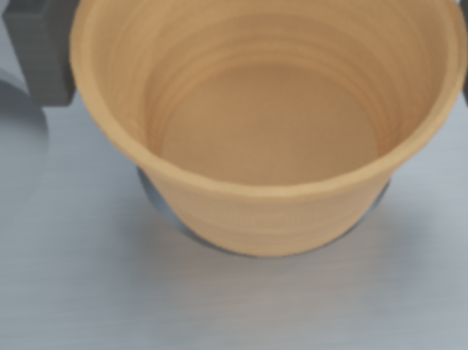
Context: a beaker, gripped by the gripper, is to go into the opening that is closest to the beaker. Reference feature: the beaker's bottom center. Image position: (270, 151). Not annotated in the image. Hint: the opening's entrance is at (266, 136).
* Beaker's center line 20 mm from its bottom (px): (270, 89)
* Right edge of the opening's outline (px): (395, 136)
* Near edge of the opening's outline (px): (265, 258)
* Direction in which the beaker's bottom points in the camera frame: [-0.02, 0.55, 0.83]
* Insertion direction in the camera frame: [-0.02, 0.55, 0.83]
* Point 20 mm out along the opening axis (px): (265, 73)
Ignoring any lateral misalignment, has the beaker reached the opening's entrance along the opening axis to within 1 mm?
Yes
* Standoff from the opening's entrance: 0.2 mm
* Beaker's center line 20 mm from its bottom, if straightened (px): (270, 89)
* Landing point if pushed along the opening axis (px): (270, 151)
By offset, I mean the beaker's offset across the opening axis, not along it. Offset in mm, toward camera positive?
3.7 mm
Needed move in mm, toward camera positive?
-3.7 mm
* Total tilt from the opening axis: 0 degrees
